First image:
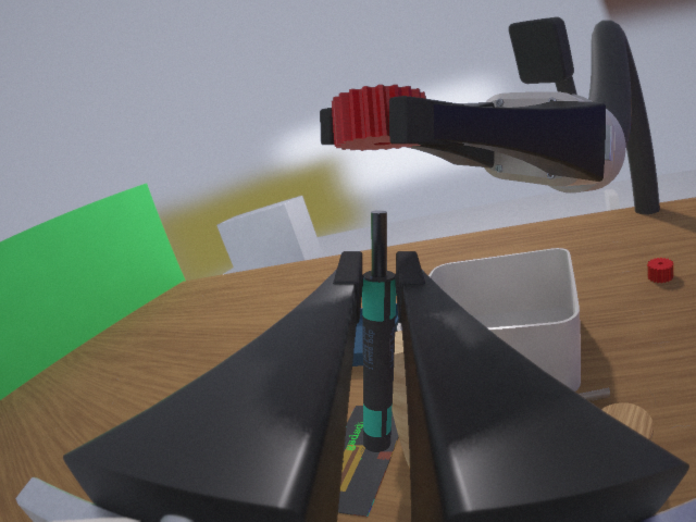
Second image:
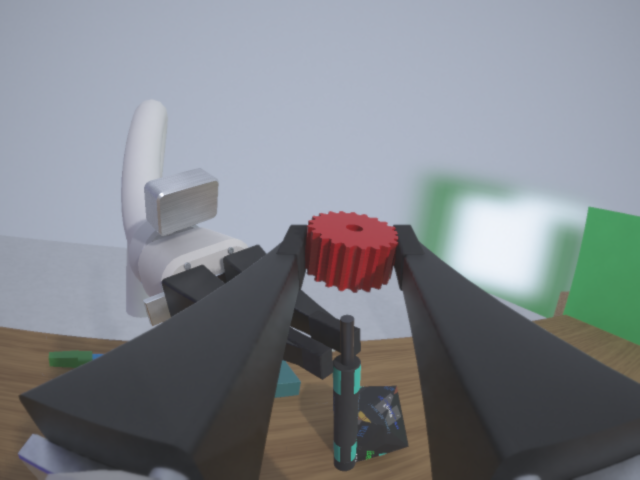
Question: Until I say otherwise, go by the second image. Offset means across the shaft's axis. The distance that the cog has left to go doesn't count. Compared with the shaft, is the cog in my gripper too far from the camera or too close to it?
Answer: It's too close to the camera.
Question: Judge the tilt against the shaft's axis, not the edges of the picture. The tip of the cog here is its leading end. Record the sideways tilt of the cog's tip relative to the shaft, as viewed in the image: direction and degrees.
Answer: Left, 8.9°
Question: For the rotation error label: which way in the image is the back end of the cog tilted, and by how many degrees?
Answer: Right, 8.9°
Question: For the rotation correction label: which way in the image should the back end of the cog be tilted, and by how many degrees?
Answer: Left, 8.9°
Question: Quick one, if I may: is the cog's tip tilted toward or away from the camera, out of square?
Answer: Away
